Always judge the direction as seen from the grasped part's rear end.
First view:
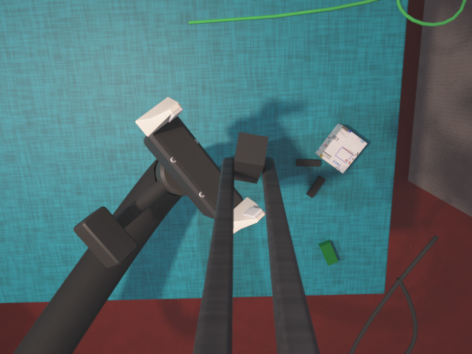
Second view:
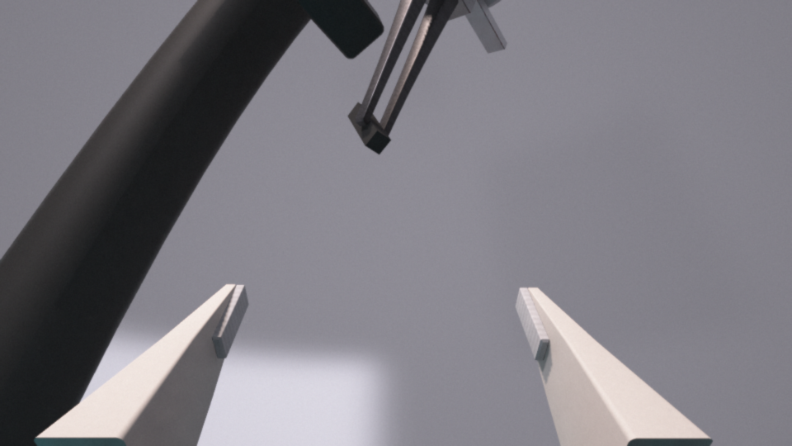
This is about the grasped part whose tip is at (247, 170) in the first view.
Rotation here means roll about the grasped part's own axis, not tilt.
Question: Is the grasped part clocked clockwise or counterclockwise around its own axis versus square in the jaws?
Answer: Clockwise
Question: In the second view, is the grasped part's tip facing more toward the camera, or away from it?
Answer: Toward
